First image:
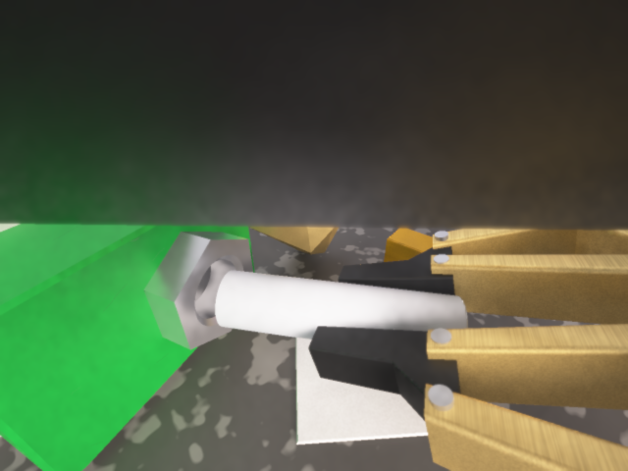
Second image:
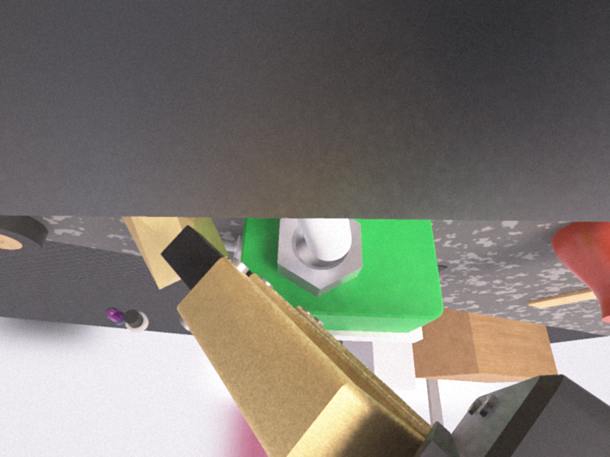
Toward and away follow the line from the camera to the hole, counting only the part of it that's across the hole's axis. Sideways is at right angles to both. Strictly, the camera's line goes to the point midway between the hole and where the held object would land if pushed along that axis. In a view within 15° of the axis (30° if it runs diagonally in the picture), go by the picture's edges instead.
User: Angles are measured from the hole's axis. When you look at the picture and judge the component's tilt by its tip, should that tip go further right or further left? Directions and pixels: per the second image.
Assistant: The tip should go further left.
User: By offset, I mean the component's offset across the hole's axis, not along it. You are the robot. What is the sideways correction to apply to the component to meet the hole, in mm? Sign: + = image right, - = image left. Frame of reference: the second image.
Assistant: -3.4 mm
